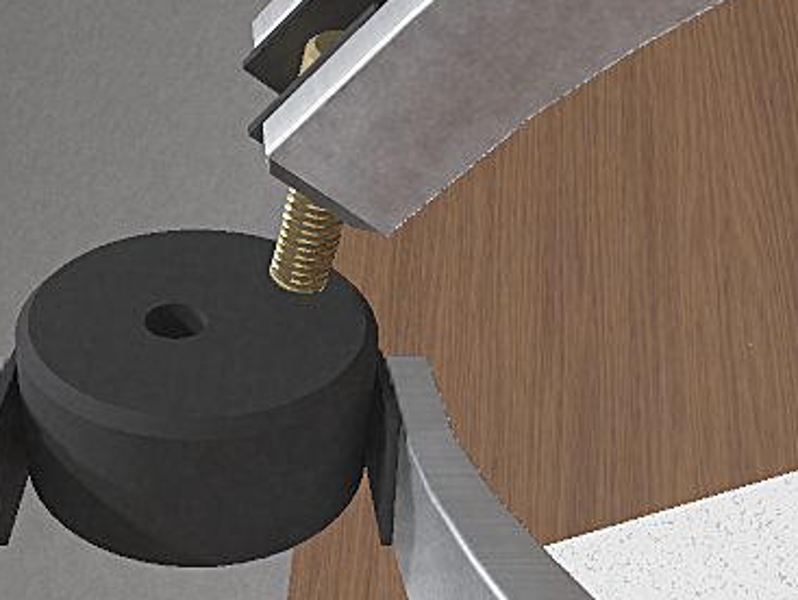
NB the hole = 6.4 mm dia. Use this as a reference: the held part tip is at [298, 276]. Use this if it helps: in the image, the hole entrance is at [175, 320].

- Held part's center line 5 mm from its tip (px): [309, 236]
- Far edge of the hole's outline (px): [177, 303]
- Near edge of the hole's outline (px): [173, 338]
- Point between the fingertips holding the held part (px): [303, 138]
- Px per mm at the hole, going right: 9.9
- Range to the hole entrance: 11.4 cm
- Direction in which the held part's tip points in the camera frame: [-0.18, 0.78, 0.59]
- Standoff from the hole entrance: 5.2 mm
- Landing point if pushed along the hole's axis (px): [295, 320]
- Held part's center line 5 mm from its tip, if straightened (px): [300, 232]
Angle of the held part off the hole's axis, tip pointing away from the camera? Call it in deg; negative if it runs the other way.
5
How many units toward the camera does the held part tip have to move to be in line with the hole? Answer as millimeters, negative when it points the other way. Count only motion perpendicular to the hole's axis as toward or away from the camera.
0.6
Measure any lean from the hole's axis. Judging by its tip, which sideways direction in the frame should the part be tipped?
Right
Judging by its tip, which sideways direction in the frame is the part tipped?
Left
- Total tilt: 11 degrees
